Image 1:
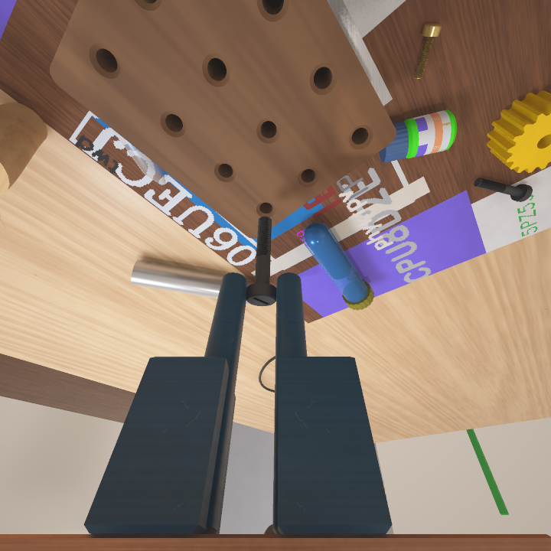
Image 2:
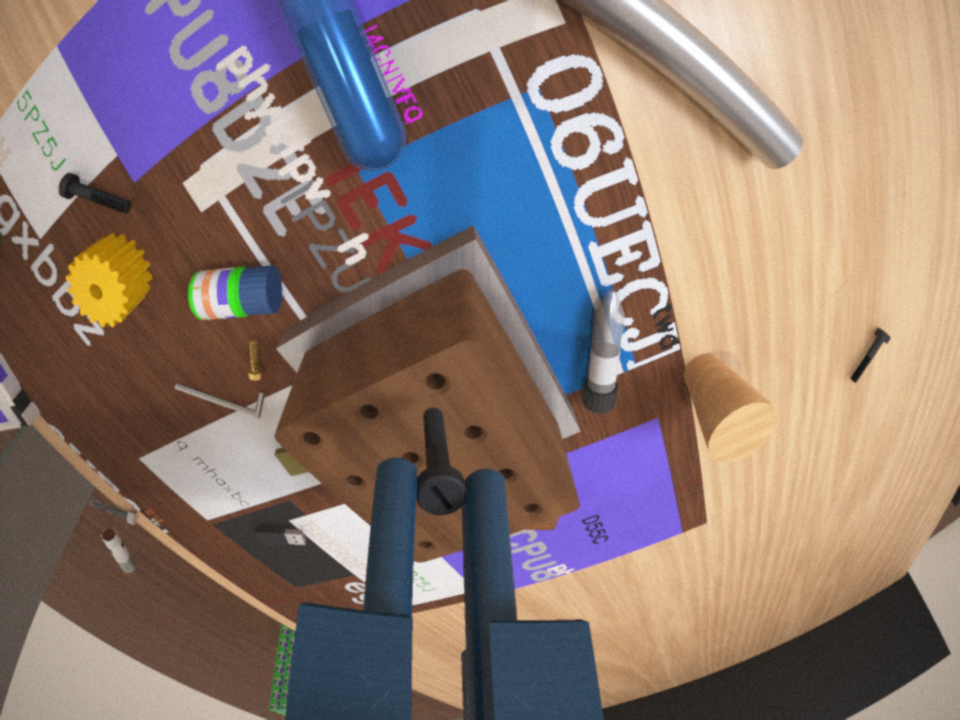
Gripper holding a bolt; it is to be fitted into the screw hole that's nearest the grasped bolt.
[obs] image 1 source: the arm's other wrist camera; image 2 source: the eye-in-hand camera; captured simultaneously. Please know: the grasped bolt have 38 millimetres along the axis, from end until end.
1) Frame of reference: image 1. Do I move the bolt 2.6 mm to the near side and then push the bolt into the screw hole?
Not yet. That move goes the wrong way. Tilt the bolt's rear end 14° to the near side, pivoting on its tip. Shift the bolt 2.6 mm to the far side. Then push it straight in.

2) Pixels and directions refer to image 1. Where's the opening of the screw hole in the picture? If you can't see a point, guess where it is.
[265, 209]

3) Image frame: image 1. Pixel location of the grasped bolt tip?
[265, 220]

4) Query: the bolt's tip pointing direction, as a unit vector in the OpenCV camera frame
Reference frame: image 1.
[0.01, -0.88, 0.48]

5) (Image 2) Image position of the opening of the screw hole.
[435, 384]

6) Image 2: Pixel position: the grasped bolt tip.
[433, 415]

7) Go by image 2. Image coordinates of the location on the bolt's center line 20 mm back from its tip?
[437, 453]

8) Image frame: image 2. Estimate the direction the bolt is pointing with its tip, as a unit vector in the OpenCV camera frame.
[-0.13, -0.37, 0.92]

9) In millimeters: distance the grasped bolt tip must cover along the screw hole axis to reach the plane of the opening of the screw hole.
11.5 mm

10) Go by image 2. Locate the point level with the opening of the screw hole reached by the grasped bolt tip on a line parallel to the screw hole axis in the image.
[433, 390]

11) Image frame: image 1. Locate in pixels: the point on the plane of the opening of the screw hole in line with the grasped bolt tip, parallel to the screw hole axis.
[266, 205]

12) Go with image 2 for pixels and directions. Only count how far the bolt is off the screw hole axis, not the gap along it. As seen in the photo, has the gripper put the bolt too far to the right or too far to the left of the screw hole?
It has put it too far to the left.

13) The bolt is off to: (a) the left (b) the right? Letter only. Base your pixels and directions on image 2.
a
